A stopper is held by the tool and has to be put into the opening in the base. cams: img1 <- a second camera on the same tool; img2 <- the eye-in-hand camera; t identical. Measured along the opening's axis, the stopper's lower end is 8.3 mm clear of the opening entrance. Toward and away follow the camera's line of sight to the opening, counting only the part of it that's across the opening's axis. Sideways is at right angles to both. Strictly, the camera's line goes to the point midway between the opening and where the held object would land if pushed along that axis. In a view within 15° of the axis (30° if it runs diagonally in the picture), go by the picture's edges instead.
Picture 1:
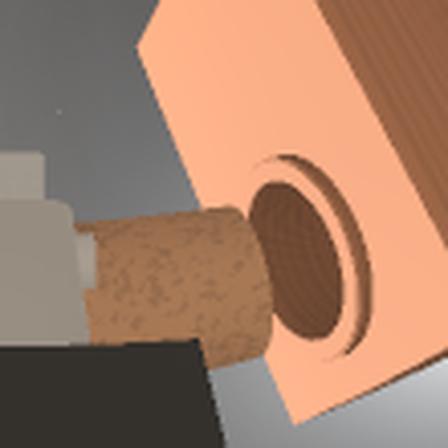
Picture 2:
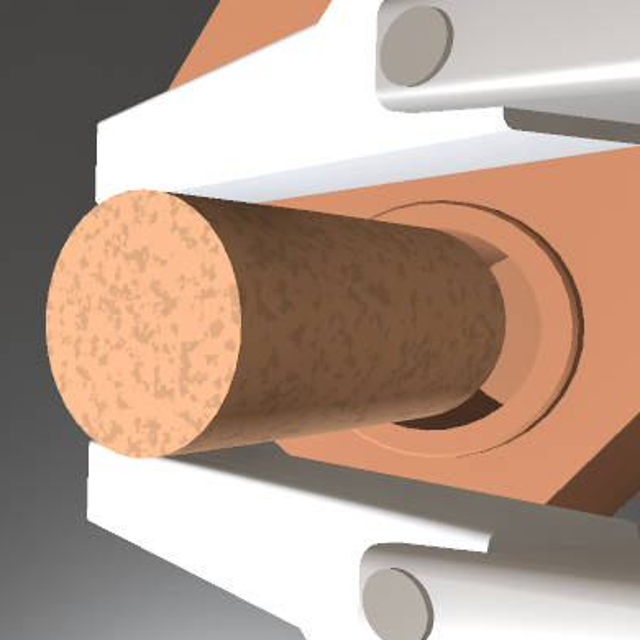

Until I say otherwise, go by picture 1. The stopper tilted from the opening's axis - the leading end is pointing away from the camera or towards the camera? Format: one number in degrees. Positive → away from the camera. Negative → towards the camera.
-8

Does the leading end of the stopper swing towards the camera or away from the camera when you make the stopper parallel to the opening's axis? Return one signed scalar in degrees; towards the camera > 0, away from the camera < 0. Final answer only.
-8

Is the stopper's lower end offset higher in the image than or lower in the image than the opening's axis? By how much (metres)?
Lower, 0.0005 m

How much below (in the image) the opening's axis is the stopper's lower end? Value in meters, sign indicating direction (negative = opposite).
0.0005

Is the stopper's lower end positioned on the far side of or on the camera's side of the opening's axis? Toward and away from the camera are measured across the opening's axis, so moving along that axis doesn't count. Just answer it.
Camera's side

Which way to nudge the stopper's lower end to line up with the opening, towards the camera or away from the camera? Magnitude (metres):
Away, 0.0016 m

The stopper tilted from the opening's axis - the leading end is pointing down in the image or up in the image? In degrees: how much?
Down, 6 degrees
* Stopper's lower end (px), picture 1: (242, 281)
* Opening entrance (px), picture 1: (292, 261)
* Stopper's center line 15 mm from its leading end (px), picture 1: (123, 303)
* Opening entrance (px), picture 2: (423, 329)
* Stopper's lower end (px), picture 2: (404, 322)
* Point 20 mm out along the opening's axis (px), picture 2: (337, 327)
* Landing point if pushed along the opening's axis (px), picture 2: (437, 323)
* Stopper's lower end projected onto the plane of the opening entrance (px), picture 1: (299, 263)

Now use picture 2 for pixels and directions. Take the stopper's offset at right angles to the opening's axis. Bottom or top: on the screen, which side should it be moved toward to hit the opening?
bottom

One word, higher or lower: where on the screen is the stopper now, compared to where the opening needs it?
higher
